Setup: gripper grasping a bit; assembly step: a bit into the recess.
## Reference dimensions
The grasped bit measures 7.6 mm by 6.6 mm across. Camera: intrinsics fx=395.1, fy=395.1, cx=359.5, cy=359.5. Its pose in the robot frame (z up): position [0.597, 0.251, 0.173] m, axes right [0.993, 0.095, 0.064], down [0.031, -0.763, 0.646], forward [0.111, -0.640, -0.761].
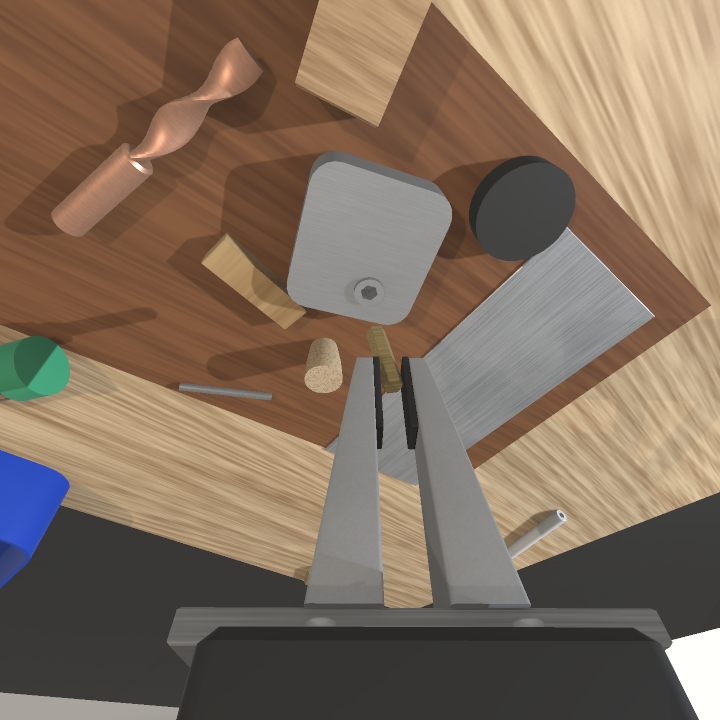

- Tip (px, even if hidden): (375, 331)
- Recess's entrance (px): (369, 292)
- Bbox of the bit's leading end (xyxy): [367, 325, 382, 337]
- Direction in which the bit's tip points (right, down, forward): [-0.17, -0.66, 0.73]
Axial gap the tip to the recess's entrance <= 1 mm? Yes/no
No
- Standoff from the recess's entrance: 29.8 mm
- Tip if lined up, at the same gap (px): (375, 332)
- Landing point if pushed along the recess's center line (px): (369, 292)
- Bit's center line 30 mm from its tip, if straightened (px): (383, 384)
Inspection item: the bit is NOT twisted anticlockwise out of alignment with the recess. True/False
False
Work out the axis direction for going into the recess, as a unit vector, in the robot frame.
[0.00, 0.00, -1.00]
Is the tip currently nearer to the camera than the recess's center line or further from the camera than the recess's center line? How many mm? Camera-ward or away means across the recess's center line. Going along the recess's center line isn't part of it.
0.0 mm
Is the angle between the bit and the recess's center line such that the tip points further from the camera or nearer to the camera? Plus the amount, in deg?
Nearer, 3°
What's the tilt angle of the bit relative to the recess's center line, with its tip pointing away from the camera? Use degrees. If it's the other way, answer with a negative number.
-3
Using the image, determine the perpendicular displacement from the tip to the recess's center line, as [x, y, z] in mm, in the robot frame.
[0.0, 0.0, 0.0]
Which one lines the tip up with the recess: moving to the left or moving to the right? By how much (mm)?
0.0 mm
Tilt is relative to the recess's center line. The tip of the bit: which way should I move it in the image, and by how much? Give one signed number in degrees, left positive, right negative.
-6°
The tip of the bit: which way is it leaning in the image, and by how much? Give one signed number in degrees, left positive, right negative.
6°
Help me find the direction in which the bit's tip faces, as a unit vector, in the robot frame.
[-0.11, 0.02, -0.99]
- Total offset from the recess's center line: 0.0 mm
